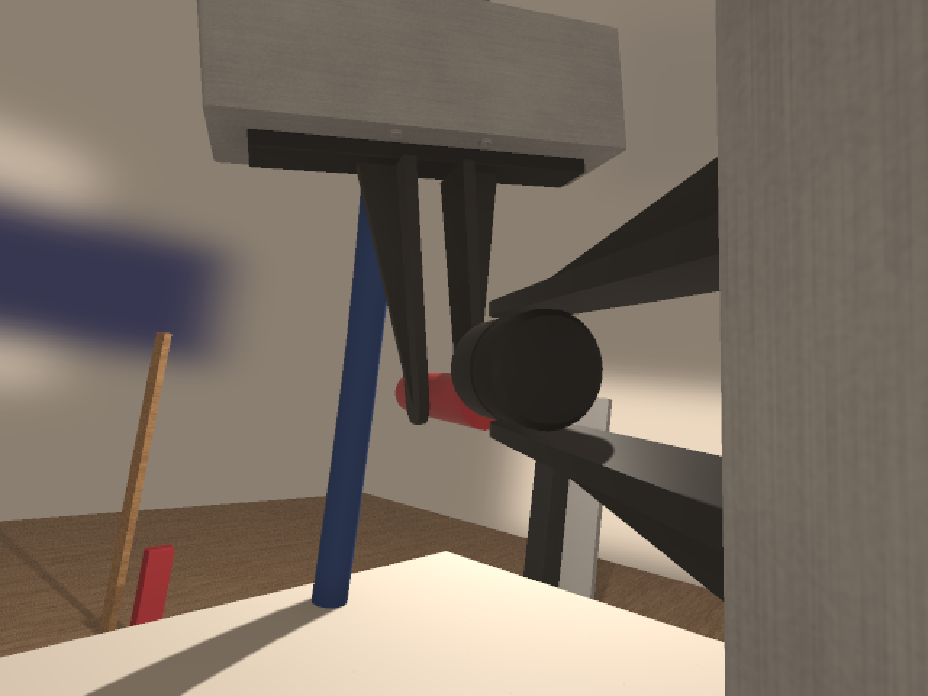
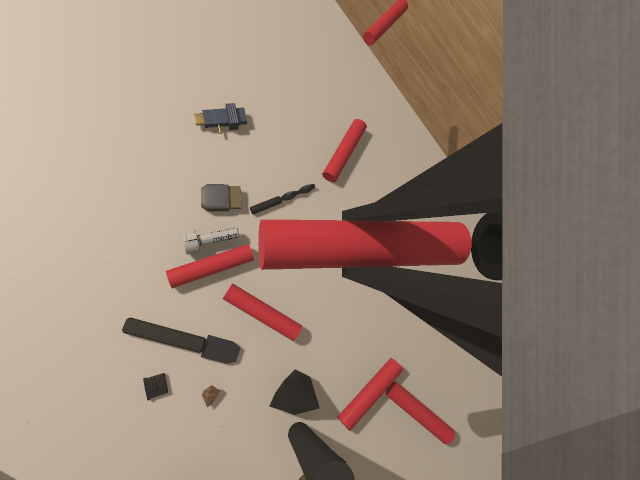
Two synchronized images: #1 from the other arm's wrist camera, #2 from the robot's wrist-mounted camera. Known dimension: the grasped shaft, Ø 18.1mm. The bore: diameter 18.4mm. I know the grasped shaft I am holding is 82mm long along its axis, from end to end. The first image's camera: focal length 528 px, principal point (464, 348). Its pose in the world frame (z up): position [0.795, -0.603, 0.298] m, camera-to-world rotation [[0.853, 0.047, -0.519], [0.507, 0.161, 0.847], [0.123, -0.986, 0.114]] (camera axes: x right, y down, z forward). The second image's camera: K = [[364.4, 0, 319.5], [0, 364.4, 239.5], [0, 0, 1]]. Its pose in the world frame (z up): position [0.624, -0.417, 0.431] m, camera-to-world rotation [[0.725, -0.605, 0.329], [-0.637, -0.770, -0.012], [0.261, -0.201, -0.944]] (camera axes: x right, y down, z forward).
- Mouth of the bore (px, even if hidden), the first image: (497, 369)
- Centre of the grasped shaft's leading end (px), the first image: (486, 401)
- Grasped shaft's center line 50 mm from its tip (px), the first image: (436, 395)
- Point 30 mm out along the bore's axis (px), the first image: (467, 369)
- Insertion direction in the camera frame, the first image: [0.29, -0.04, -0.96]
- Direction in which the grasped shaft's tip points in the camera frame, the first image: [0.36, -0.05, -0.93]
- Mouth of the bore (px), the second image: (495, 244)
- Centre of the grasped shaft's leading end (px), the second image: (456, 243)
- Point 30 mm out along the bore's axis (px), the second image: (430, 239)
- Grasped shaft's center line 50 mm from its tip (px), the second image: (345, 244)
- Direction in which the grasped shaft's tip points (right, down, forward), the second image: [0.96, 0.00, 0.28]
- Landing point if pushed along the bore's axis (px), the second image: (477, 244)
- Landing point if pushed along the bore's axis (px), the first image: (498, 403)

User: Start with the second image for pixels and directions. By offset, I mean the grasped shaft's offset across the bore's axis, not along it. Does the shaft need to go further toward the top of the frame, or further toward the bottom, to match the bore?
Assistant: Further toward the top

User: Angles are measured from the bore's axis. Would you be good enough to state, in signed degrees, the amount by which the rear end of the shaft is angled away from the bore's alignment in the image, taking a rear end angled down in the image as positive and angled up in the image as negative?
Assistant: +4°

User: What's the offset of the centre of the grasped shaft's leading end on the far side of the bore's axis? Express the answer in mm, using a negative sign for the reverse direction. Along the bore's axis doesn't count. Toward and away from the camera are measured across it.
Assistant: 10
